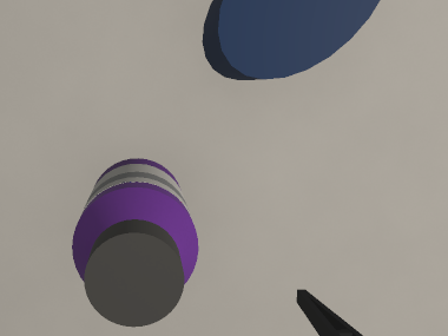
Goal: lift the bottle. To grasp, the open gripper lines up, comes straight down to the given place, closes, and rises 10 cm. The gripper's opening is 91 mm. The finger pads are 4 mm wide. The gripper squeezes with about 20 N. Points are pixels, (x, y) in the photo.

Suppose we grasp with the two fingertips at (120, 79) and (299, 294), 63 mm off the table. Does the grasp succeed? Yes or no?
No
